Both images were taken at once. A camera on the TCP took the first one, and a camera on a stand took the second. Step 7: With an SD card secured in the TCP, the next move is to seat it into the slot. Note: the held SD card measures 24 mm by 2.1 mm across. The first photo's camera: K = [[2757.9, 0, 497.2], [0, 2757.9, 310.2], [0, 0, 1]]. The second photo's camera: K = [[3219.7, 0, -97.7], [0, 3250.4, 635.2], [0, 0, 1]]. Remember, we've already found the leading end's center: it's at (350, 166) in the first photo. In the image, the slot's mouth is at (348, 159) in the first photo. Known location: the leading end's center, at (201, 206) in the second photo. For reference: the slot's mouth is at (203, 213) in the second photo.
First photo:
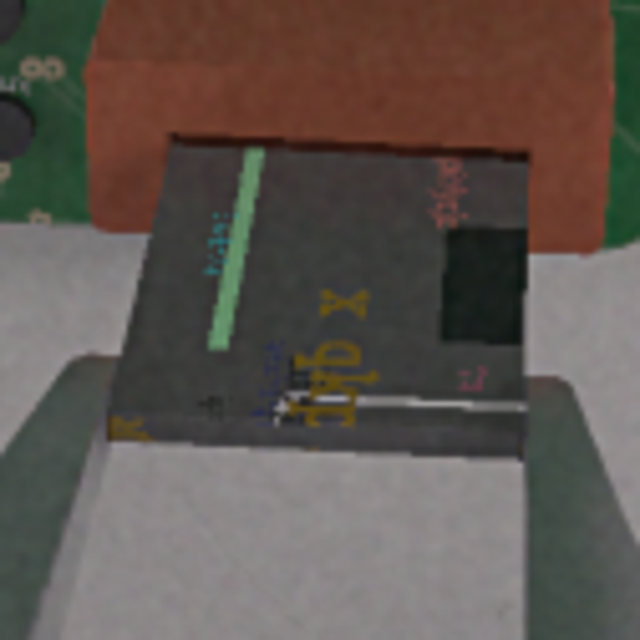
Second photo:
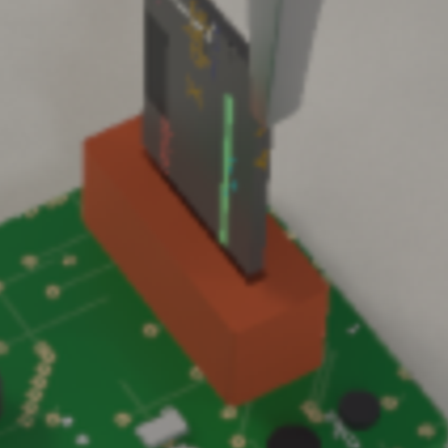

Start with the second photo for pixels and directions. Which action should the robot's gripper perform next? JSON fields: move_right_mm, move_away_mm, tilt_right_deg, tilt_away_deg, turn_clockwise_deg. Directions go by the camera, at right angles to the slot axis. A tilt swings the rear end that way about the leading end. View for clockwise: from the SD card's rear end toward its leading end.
{"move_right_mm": 0.2, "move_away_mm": -0.1, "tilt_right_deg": 0, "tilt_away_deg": 0, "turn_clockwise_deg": 0}
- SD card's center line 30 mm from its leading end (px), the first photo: (317, 418)
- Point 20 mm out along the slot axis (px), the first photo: (327, 317)
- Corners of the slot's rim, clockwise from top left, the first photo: (165, 132), (531, 150), (529, 186), (166, 168)
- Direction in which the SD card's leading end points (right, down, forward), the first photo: [0.02, -0.53, 0.85]
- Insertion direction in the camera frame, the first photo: [0.02, -0.53, 0.85]
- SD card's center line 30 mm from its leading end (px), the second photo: (209, 22)
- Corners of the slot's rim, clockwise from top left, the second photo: (139, 151), (159, 142), (269, 276), (249, 286)
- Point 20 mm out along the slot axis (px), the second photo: (208, 93)
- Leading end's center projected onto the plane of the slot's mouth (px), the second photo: (201, 212)
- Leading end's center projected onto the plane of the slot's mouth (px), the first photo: (351, 158)
